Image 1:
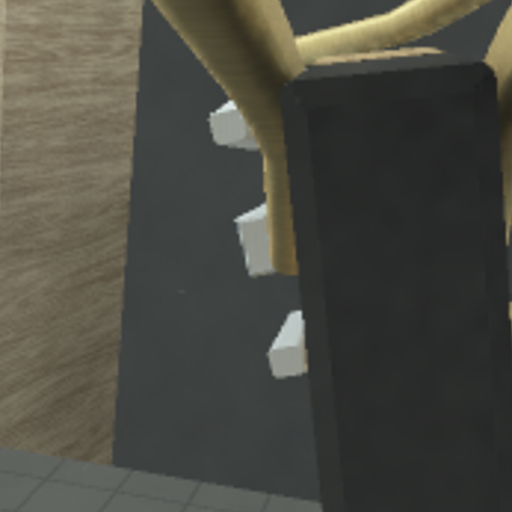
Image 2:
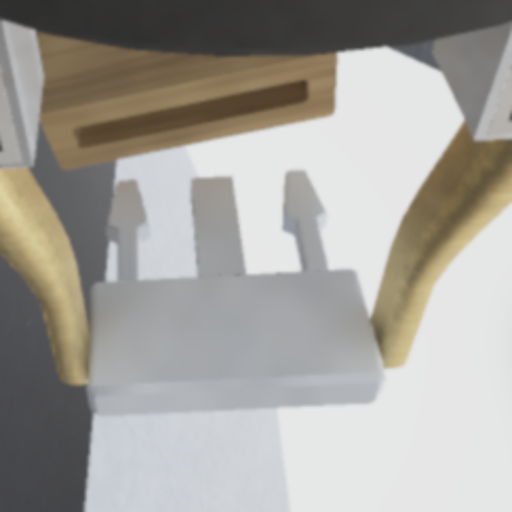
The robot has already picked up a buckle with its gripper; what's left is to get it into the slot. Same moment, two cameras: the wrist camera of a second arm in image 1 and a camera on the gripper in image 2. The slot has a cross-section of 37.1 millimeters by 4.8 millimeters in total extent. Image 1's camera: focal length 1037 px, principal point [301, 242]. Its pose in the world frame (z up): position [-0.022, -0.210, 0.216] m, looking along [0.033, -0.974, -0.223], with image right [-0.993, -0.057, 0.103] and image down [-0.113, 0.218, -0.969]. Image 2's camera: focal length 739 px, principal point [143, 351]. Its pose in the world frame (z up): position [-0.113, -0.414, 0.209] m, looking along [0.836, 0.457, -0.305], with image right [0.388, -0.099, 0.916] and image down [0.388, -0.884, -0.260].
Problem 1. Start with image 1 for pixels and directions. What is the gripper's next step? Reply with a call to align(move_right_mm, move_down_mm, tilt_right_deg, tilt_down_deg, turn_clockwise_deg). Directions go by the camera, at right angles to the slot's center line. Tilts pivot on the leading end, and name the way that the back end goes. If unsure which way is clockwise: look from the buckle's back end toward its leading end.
align(15.8, -0.1, -12, 0, -8)
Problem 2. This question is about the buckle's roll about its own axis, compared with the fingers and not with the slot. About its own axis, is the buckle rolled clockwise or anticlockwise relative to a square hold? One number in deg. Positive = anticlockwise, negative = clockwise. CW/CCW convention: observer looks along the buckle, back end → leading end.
0
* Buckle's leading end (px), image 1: [257, 246]
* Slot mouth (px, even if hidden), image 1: [390, 249]
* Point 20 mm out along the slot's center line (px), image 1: [386, 218]
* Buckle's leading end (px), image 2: [211, 184]
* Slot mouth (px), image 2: [189, 115]
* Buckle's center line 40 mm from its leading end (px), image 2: [232, 367]
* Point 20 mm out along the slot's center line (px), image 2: [204, 218]
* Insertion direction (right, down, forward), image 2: [-0.08, -0.89, 0.45]
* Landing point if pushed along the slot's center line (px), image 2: [210, 177]
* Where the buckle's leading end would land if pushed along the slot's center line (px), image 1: [256, 248]
